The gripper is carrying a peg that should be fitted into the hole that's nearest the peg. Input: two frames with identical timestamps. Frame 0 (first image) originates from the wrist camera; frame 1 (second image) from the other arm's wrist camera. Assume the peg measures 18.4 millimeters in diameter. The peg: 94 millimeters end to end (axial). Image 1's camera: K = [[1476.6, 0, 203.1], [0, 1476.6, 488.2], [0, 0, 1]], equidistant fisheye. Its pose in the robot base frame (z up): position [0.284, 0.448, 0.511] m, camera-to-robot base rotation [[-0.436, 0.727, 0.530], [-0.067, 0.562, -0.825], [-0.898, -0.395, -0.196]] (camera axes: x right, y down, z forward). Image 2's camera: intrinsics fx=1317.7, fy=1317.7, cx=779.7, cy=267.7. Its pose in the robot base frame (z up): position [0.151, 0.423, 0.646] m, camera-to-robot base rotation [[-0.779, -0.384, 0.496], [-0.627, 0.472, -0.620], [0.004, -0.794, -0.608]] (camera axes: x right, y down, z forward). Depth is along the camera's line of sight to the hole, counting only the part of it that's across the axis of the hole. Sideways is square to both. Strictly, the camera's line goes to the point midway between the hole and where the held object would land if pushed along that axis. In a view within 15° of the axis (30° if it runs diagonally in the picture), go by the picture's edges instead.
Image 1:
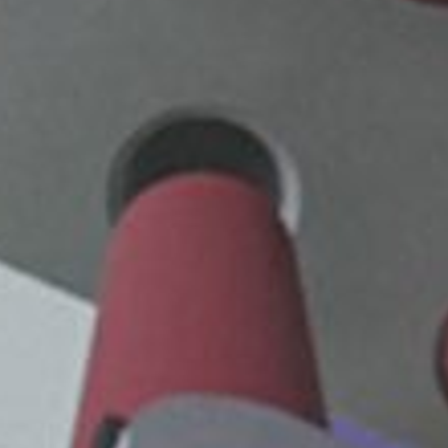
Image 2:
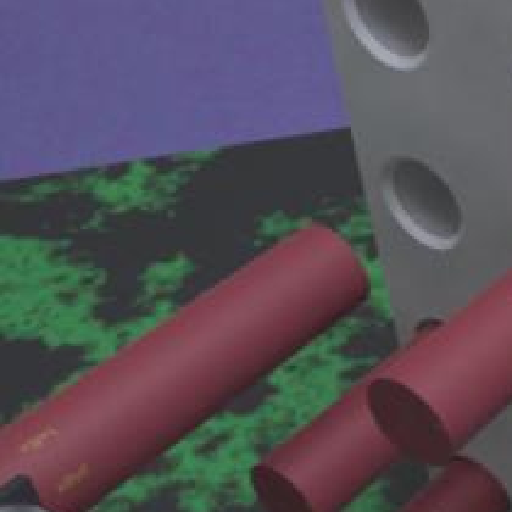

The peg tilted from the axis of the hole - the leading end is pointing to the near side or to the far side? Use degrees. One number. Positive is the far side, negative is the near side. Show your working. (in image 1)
If it were straight, the peg would be seen about 18° from end-on
It's seen about 18° from end-on
Its back end leans 18 - 18 = 0°
Final answer: 0
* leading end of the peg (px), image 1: [201, 265]
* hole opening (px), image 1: [202, 198]
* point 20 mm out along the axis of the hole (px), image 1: [202, 251]
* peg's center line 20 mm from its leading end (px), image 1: [201, 337]
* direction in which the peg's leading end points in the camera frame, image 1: [0.00, -0.45, 0.90]
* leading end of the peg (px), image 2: [333, 265]
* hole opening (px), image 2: [421, 203]
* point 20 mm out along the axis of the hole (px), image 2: [350, 253]
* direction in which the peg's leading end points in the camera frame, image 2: [0.50, -0.52, 0.69]
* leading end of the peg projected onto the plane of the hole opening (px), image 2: [421, 203]
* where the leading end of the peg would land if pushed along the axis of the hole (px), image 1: [202, 198]

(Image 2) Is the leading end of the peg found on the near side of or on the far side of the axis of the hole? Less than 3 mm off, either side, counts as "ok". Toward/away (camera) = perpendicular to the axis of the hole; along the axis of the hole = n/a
ok
